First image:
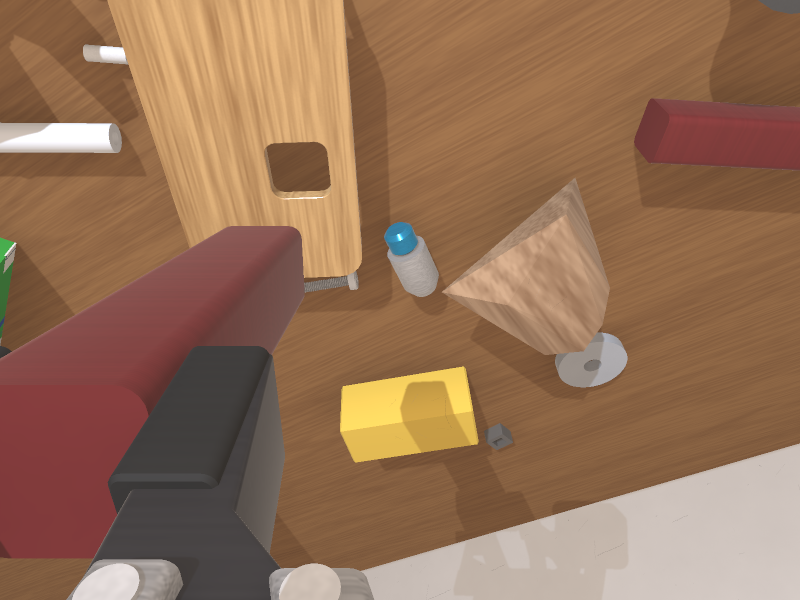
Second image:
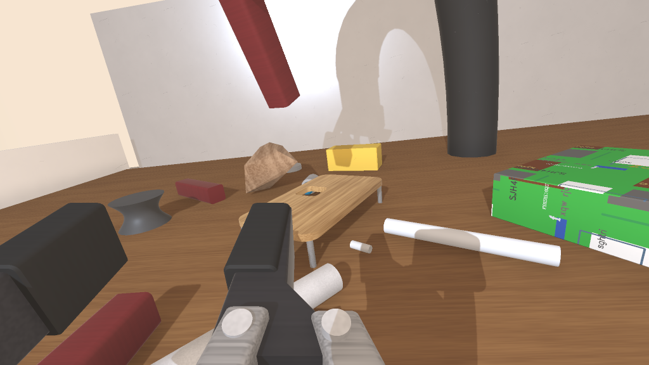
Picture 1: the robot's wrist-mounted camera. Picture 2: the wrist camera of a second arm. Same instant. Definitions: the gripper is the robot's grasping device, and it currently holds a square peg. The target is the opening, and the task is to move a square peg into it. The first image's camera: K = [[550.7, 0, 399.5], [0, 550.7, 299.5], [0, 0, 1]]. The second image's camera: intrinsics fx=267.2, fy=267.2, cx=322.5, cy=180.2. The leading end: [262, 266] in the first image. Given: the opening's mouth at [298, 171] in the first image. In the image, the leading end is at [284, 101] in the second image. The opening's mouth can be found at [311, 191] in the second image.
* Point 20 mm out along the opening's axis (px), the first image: [294, 194]
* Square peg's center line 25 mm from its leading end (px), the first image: [239, 289]
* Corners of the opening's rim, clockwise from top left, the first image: [262, 144], [326, 142], [332, 196], [273, 199]
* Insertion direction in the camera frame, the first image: [-0.05, -0.66, 0.75]
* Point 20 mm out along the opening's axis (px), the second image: [308, 173]
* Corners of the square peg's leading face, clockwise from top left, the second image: [267, 108], [282, 96], [301, 94], [287, 107]
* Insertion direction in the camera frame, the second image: [0.12, 0.95, 0.28]
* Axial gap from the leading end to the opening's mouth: 94.3 mm
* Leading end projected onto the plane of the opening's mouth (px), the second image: [299, 197]
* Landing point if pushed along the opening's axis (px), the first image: [294, 129]

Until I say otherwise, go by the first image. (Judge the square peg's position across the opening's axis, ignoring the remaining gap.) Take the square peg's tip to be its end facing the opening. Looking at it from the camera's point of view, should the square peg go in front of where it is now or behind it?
behind

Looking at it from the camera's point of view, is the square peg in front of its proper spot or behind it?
front

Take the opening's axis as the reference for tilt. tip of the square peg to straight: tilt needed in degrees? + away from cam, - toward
-23°

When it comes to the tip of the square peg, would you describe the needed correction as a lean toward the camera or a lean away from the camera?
Toward

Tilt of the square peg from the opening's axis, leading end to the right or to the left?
Right

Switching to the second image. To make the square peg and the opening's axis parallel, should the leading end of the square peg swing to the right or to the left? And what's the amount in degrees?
14° left

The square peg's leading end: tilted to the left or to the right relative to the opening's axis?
Right

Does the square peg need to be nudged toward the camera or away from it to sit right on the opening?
Away from it

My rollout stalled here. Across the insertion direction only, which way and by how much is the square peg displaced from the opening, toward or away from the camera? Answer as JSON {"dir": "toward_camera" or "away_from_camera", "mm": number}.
{"dir": "toward_camera", "mm": 15.0}
